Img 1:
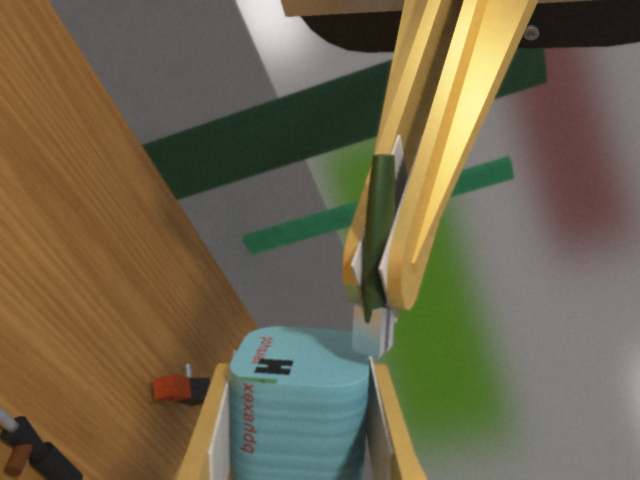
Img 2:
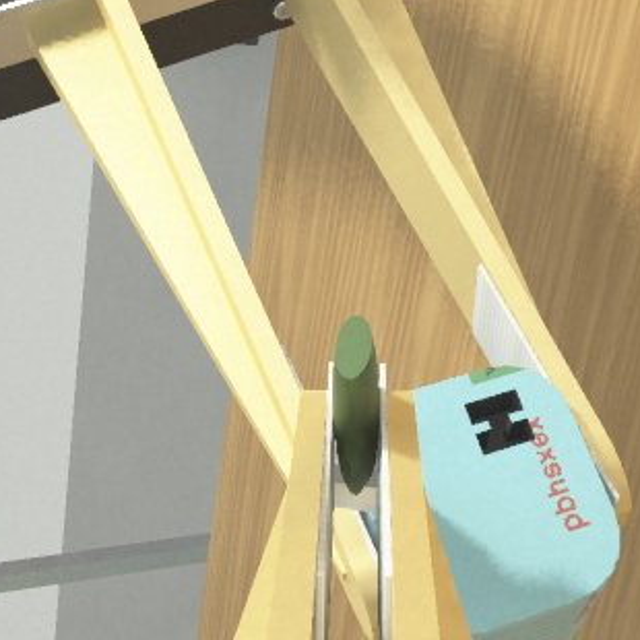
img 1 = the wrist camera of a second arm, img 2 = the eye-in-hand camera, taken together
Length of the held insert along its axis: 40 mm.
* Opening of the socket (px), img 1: [274, 366]
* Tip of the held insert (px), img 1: [371, 351]
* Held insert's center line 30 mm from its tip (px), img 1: [380, 205]
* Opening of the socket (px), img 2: [499, 421]
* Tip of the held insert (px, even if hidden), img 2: [360, 487]
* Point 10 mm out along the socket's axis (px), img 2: [507, 390]
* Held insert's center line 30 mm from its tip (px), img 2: [355, 388]
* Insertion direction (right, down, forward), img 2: [-0.01, 0.56, 0.83]
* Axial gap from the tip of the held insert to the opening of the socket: 2.9 mm
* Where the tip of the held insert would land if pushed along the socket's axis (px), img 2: [360, 495]
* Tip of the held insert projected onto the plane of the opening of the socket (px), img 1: [371, 364]

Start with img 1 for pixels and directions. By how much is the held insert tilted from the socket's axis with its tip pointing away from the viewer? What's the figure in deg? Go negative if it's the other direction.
0.0

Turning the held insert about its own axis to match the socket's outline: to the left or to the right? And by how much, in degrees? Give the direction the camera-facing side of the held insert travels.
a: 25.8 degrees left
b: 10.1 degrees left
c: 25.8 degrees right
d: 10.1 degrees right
c

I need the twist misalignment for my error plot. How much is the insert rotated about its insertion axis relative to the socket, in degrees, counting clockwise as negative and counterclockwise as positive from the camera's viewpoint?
-25.8°

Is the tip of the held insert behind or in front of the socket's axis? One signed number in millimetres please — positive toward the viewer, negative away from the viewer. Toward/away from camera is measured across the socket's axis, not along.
-2.3

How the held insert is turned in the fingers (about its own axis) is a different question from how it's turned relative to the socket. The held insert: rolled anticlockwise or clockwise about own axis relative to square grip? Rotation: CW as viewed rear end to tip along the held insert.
Clockwise
